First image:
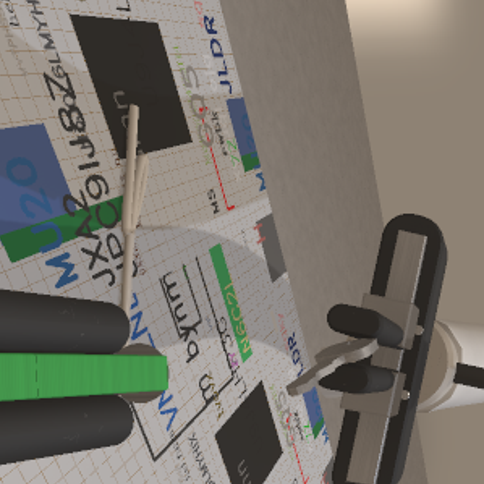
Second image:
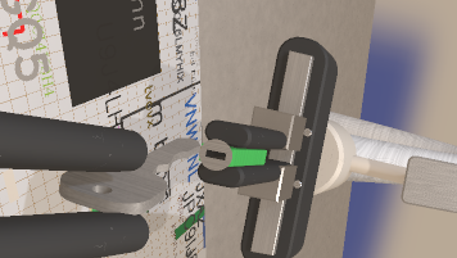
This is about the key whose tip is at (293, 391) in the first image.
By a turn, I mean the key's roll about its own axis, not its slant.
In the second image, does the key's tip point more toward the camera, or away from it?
Away
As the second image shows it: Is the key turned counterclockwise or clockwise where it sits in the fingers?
Clockwise
